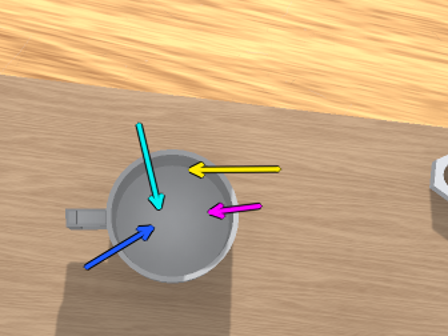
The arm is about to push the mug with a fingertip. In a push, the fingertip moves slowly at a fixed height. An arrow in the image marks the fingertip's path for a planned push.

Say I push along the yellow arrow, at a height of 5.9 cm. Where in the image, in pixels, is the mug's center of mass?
(164, 219)

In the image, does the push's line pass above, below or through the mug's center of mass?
Above it

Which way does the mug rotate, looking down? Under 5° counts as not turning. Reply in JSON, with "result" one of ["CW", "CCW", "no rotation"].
{"result": "CCW"}
